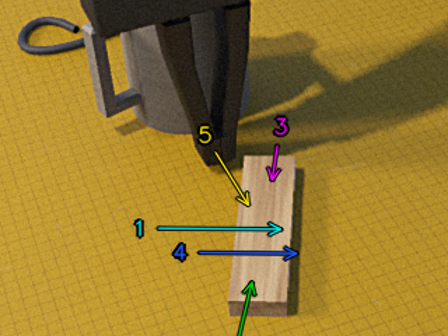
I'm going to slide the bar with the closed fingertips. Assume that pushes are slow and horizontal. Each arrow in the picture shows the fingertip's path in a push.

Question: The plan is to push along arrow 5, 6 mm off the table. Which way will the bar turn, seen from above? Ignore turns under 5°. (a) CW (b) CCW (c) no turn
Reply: a
